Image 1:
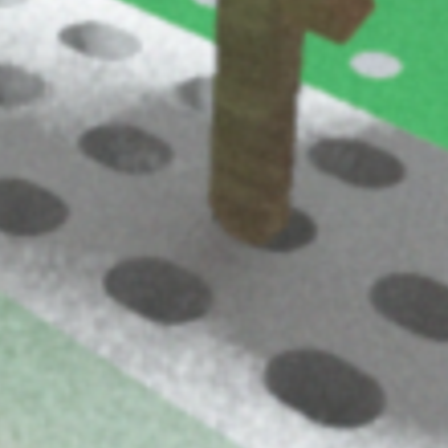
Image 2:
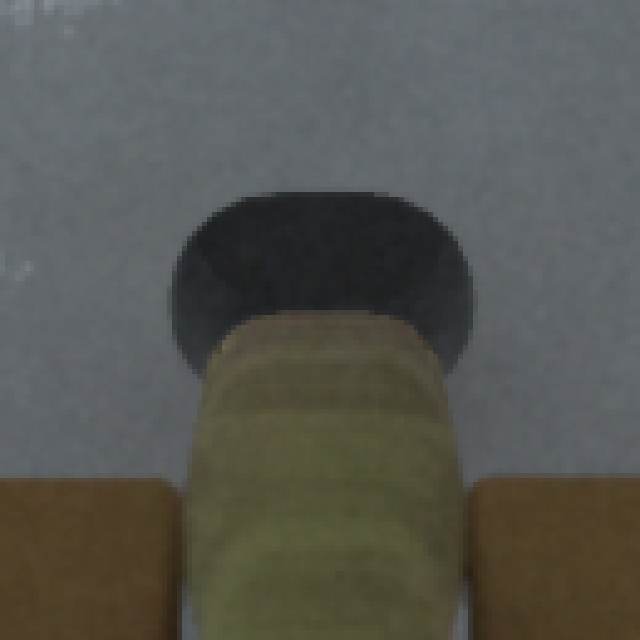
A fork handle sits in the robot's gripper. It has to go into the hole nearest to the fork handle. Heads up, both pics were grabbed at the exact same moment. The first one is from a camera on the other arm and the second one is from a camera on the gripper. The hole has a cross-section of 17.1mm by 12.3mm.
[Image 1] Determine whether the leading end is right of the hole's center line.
no

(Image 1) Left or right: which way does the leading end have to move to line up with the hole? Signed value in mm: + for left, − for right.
-2

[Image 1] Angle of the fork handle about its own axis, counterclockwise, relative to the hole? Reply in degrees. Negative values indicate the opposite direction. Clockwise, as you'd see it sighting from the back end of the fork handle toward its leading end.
0

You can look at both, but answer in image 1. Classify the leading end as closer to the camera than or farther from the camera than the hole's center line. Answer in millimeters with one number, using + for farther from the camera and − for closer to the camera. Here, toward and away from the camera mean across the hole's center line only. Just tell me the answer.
-3

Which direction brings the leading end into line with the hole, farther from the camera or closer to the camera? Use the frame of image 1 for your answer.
farther
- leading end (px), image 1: (247, 232)
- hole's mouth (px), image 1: (264, 221)
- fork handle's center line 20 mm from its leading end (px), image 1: (254, 116)
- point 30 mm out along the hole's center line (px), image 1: (277, 44)
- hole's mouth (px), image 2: (322, 302)
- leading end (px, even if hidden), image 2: (323, 376)
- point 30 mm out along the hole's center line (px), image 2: (322, 409)
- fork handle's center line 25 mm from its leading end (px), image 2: (324, 474)
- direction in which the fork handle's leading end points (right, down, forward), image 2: [0.00, 0.00, 1.00]
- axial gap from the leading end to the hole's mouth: 0 mm
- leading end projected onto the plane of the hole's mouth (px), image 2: (323, 376)
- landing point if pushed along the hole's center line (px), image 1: (247, 233)

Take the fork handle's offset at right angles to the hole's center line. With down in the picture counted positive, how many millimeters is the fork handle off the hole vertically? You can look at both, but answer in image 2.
4 mm

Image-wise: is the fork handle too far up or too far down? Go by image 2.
Too far down
